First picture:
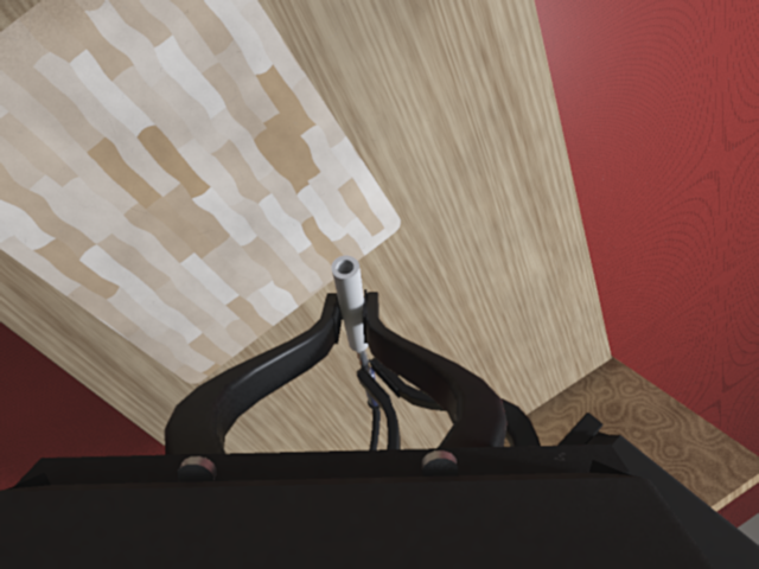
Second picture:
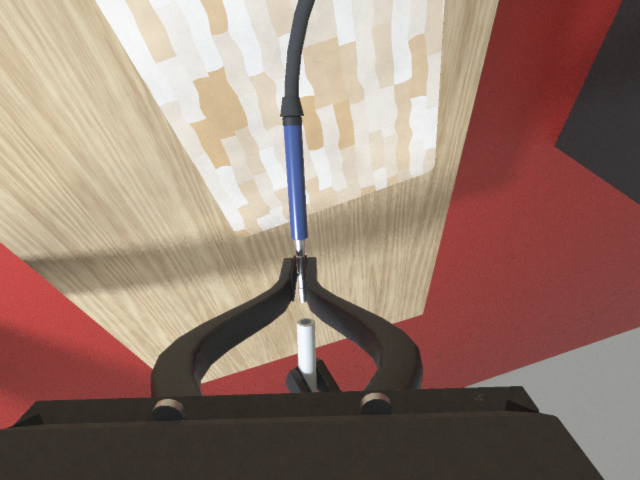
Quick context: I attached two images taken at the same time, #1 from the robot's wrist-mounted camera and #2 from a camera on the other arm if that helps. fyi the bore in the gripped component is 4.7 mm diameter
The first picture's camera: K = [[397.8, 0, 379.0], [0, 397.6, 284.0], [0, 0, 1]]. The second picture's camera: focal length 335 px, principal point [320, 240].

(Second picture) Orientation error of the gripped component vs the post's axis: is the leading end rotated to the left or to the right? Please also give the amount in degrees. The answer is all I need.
1° right
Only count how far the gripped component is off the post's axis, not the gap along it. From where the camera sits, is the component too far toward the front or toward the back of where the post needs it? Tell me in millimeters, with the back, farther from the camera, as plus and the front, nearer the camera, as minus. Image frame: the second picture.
-1.2 mm
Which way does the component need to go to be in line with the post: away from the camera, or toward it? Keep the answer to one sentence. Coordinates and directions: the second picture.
It needs to go away from the camera.
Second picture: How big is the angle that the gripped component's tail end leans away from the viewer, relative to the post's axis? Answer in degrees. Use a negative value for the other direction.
-3
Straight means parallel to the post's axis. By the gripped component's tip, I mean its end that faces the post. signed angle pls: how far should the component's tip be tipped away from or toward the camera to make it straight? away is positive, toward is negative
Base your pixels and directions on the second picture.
-3°
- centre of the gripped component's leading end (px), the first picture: [358, 342]
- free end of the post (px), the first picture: [360, 349]
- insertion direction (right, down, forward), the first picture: [0.07, 0.54, 0.84]
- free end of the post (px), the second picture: [303, 300]
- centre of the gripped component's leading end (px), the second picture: [305, 321]
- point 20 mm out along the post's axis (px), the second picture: [306, 343]
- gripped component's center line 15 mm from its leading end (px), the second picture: [306, 354]
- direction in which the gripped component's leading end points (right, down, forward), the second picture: [-0.02, -0.97, -0.24]
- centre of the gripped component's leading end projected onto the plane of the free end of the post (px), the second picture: [304, 302]
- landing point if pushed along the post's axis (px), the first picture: [361, 352]
